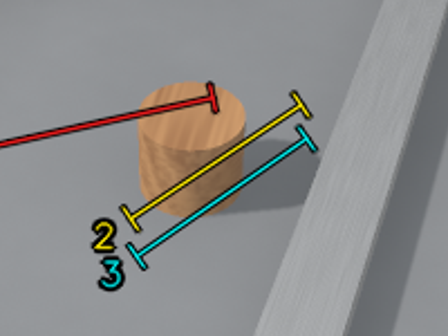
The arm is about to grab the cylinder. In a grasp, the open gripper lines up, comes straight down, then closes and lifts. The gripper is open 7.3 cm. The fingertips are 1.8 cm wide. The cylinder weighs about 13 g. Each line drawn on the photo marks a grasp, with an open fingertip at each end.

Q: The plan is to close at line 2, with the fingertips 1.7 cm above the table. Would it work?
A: Yes
